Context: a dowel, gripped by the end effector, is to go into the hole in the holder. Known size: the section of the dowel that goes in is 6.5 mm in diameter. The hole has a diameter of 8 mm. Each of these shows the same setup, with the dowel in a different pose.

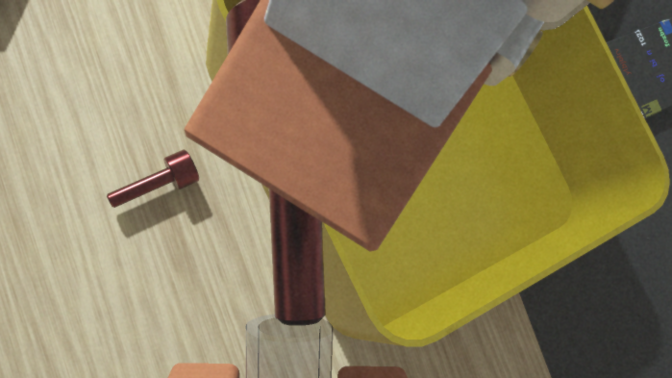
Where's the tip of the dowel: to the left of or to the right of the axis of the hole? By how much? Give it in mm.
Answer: Right, 1.4 mm
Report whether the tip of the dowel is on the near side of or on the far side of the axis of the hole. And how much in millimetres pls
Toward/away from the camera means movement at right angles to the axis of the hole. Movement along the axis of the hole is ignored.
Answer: Far side, 0.2 mm
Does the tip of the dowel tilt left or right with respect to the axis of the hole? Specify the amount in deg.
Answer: Right, 4 degrees
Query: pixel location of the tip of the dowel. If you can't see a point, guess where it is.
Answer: (300, 321)
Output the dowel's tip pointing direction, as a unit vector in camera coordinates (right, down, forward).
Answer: [0.04, 1.00, 0.05]

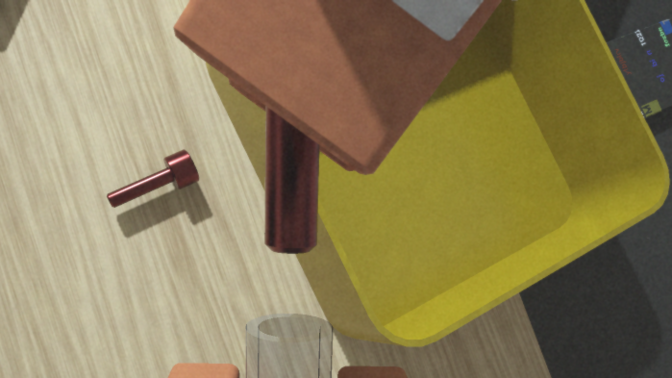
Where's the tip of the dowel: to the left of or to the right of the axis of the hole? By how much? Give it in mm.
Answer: 0.0 mm
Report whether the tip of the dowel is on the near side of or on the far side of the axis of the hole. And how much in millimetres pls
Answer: 0.0 mm
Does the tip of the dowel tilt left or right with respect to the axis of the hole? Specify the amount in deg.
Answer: 0 degrees
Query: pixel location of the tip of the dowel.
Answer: (290, 250)
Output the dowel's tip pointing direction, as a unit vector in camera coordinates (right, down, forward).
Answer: [-0.02, 0.99, 0.16]

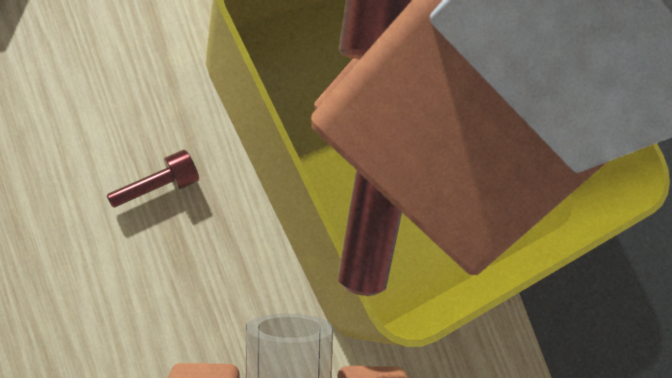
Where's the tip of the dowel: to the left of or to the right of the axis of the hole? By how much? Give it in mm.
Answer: Right, 9.1 mm
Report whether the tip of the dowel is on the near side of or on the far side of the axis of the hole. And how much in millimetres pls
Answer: Far side, 4.0 mm
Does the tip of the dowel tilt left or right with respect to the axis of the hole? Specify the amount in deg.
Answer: Left, 7 degrees
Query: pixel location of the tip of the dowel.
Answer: (360, 287)
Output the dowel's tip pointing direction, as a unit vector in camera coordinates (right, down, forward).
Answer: [-0.13, 0.94, 0.33]

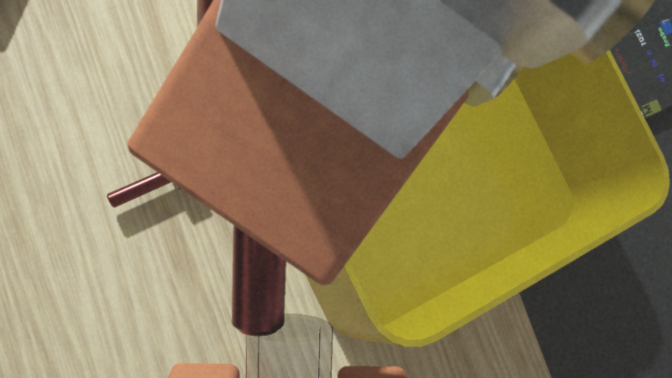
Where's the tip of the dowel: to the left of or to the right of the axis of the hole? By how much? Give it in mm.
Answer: Left, 4.0 mm
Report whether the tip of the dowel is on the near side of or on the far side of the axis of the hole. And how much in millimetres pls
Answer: Near side, 1.6 mm
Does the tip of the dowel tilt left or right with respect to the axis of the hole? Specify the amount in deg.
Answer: Left, 1 degree
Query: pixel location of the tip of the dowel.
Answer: (257, 329)
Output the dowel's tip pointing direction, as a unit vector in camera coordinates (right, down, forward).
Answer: [-0.03, 0.99, 0.16]

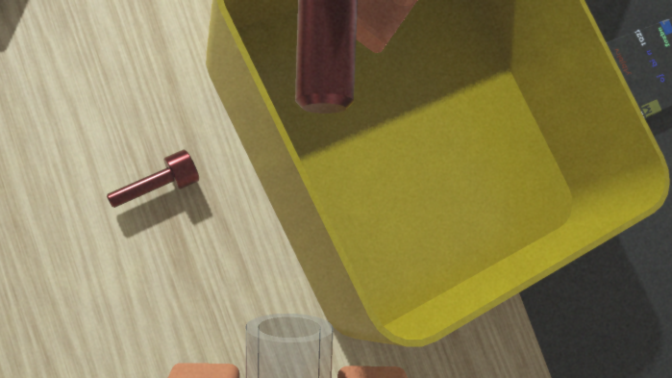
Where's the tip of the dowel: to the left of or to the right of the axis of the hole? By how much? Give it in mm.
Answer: Right, 3.6 mm
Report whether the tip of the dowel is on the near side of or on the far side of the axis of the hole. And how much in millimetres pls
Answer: Near side, 3.5 mm
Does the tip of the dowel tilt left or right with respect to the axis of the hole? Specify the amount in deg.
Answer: Left, 1 degree
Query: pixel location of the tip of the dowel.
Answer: (324, 108)
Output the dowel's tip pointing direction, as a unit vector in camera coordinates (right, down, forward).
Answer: [-0.03, 1.00, 0.05]

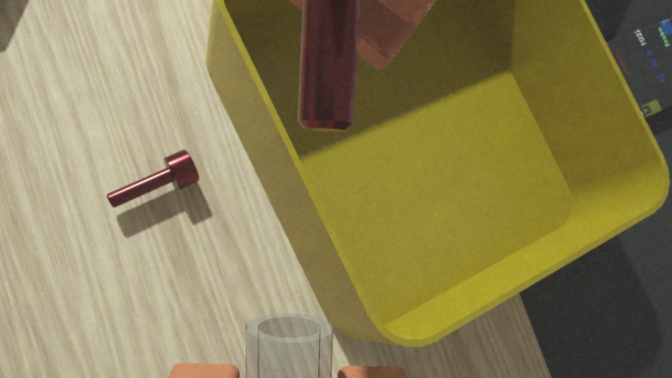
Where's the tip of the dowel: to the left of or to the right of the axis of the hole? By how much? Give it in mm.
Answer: Right, 3.8 mm
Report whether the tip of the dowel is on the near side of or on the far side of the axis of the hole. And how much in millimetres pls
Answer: Near side, 1.2 mm
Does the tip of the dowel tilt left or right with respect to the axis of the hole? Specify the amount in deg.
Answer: Left, 2 degrees
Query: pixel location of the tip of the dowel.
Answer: (325, 130)
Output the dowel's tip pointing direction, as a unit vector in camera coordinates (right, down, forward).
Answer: [-0.04, 0.98, 0.17]

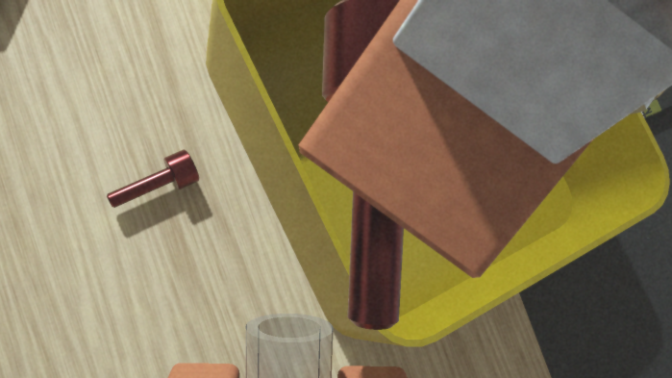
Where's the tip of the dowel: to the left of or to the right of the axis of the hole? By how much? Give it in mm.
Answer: Right, 10.6 mm
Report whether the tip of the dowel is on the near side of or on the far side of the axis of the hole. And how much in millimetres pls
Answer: Far side, 1.6 mm
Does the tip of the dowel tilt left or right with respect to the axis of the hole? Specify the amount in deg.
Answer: 0 degrees
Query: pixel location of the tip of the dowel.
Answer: (372, 324)
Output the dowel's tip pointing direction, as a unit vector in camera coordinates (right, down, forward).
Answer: [-0.03, 0.99, 0.11]

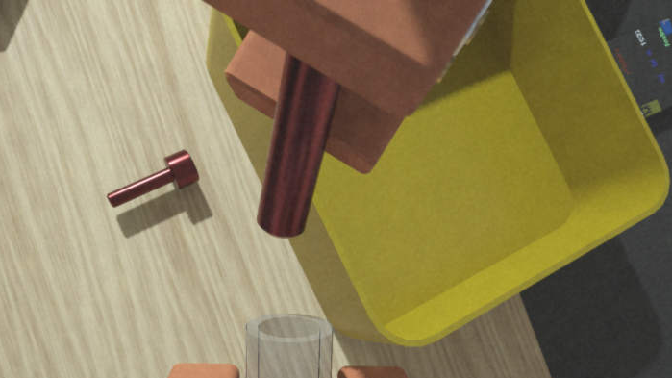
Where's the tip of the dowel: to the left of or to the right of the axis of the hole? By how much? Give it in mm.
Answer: Left, 1.4 mm
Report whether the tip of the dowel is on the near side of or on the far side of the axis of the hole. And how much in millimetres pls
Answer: Far side, 3.9 mm
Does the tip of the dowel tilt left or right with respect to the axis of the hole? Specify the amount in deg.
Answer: Left, 10 degrees
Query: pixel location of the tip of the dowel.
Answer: (280, 227)
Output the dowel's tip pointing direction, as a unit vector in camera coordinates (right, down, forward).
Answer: [-0.19, 0.79, 0.58]
